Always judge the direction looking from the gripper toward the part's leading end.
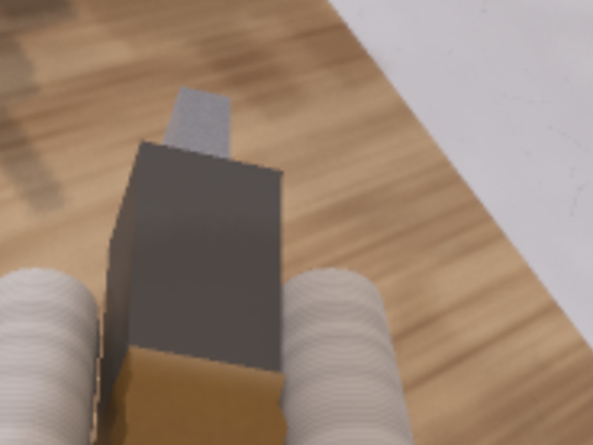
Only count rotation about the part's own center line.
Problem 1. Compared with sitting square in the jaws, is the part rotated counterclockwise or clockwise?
clockwise
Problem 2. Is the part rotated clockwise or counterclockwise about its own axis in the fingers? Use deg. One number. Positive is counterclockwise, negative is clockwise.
-14.6
